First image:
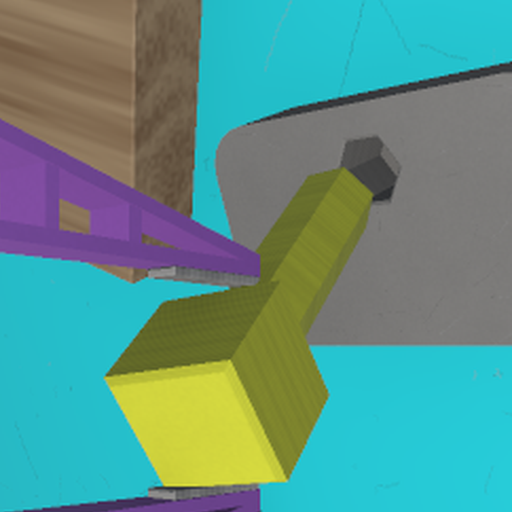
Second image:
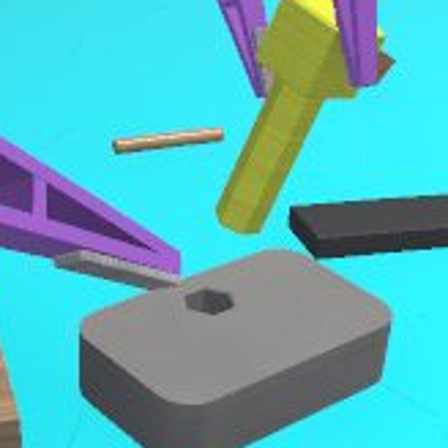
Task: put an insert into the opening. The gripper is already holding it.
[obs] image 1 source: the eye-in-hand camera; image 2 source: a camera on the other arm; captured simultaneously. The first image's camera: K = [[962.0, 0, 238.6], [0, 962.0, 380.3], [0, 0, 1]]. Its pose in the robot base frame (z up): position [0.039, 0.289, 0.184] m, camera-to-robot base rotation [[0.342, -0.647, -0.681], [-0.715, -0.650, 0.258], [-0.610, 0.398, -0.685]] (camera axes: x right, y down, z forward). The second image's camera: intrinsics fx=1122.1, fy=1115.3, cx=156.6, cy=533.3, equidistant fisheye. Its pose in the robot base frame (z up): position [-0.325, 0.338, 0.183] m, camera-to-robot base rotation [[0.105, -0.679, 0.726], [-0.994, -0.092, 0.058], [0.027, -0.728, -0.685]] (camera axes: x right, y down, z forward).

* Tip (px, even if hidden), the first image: (338, 200)
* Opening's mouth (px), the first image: (366, 171)
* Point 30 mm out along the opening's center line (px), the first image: (278, 213)
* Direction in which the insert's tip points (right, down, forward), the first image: [0.36, -0.59, 0.72]
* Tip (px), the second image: (236, 223)
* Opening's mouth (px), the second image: (208, 299)
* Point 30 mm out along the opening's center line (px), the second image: (214, 204)
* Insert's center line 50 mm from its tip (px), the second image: (310, 66)
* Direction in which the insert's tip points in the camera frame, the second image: [-0.34, 0.65, 0.68]
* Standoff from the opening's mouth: 22 mm
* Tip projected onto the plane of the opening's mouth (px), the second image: (231, 292)
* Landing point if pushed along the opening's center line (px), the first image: (400, 169)

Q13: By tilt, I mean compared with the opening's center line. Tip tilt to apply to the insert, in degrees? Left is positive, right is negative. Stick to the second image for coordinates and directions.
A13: -18°

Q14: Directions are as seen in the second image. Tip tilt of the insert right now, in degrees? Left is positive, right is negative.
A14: +18°

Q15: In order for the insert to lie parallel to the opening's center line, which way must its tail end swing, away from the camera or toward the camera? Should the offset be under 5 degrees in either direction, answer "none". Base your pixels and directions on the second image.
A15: none

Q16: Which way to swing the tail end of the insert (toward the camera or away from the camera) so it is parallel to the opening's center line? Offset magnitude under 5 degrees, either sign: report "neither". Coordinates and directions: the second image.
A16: neither

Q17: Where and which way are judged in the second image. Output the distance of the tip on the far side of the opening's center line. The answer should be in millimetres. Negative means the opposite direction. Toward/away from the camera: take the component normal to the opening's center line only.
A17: 5

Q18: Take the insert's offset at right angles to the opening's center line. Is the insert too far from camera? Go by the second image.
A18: Yes

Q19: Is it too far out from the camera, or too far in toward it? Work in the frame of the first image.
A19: Too far in toward the camera, 7 mm.

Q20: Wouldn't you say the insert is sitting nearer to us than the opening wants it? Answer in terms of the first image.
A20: Yes
